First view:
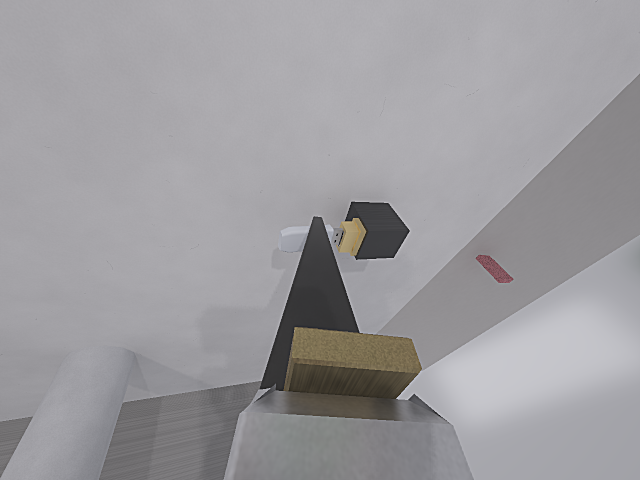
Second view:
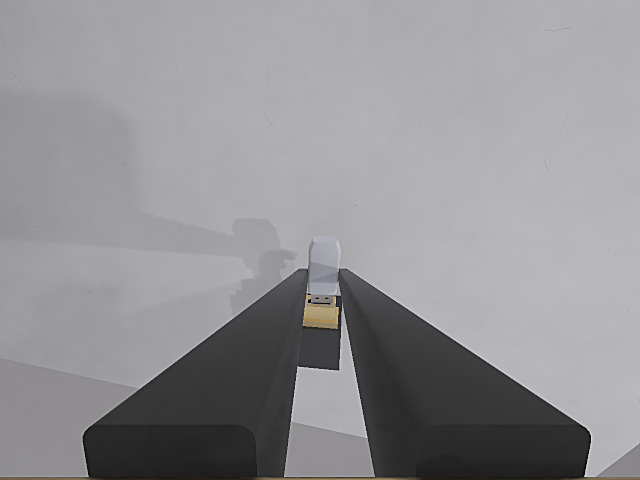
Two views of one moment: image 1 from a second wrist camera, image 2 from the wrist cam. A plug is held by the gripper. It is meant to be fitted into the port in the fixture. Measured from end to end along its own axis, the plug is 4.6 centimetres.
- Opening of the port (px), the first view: (340, 237)
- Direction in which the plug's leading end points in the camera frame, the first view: [0.90, -0.08, 0.44]
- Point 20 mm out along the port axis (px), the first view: (314, 237)
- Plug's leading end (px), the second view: (321, 300)
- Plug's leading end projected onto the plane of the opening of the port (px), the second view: (321, 301)
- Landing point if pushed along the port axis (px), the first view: (340, 235)
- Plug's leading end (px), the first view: (339, 235)
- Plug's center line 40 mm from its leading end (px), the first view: (289, 239)
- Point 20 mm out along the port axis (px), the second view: (319, 274)
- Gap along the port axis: 1 mm
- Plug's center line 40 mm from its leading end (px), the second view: (324, 249)
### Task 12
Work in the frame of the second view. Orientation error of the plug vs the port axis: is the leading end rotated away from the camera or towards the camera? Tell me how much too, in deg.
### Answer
Away, 8.5 deg
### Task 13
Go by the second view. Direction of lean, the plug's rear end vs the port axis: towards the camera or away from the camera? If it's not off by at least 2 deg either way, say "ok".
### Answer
Towards
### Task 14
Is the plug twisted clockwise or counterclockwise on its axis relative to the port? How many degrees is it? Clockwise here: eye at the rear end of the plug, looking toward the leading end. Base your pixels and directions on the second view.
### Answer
Counterclockwise, 6.3 deg
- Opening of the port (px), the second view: (319, 301)
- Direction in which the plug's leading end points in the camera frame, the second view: [-0.04, 0.85, 0.52]
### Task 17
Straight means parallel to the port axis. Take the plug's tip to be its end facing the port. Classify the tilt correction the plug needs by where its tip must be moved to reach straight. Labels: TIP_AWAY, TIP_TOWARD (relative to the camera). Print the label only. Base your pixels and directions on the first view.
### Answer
TIP_TOWARD
